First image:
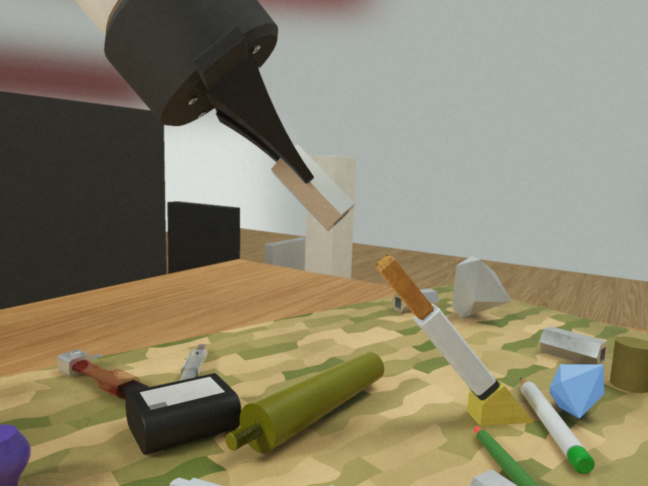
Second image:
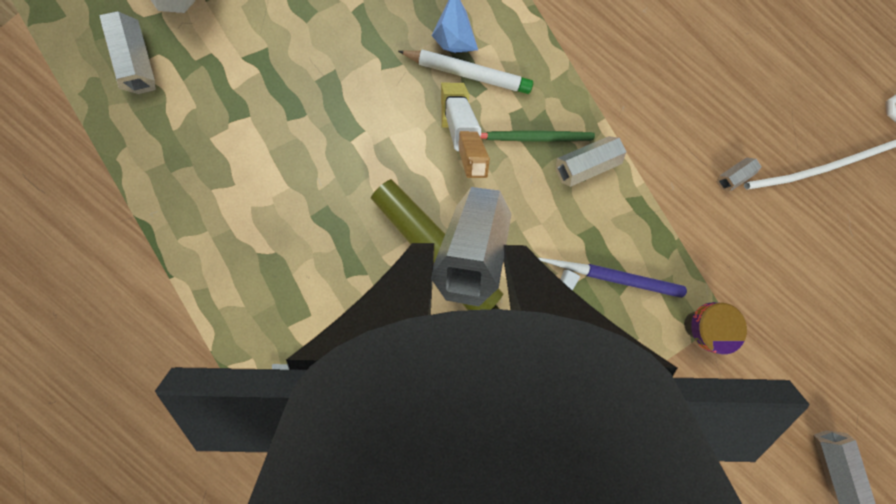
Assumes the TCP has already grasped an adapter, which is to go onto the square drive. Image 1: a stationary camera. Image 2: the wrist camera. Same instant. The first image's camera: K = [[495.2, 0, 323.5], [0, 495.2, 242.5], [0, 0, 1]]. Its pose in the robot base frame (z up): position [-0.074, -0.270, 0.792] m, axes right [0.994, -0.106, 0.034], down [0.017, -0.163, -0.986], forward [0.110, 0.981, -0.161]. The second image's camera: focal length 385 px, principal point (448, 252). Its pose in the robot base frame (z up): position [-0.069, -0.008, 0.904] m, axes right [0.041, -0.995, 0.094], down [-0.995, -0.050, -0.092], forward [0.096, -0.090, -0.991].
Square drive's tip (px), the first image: (382, 260)
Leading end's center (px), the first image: (341, 218)
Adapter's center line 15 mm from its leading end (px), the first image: (320, 195)
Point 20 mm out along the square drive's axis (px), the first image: (358, 230)
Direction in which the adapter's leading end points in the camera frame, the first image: [0.69, 0.72, -0.07]
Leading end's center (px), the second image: (483, 209)
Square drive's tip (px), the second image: (478, 169)
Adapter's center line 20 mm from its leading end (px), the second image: (474, 241)
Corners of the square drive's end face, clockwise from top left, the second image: (470, 160), (488, 161), (486, 178), (468, 178)
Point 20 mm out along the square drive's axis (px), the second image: (486, 191)
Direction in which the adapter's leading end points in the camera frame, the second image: [0.22, -0.61, 0.76]
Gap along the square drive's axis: 29.6 mm
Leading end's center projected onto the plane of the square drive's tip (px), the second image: (472, 175)
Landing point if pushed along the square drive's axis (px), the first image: (377, 262)
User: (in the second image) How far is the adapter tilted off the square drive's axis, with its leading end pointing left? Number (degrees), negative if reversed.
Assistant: -17
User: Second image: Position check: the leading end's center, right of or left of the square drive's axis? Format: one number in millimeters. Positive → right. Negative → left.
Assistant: -3.2
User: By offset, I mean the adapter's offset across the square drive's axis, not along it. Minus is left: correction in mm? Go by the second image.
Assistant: 3.2 mm
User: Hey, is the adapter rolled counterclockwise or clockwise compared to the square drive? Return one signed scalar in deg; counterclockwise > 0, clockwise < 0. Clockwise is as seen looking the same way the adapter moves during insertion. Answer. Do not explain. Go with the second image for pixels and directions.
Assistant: 1
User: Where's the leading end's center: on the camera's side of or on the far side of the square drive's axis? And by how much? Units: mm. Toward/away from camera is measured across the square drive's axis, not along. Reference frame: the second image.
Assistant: 1.5 mm to the far side
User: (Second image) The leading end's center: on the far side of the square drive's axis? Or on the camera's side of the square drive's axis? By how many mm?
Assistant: 1.5 mm to the far side
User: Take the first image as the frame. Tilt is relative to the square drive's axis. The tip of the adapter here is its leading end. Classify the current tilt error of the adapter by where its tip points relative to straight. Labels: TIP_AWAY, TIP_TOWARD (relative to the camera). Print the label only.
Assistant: TIP_TOWARD
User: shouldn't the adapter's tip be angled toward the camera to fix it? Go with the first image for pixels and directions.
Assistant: no
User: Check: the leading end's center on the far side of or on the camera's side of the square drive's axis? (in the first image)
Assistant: Far side
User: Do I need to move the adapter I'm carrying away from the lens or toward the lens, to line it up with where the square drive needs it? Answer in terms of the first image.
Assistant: I need to move it toward the lens.
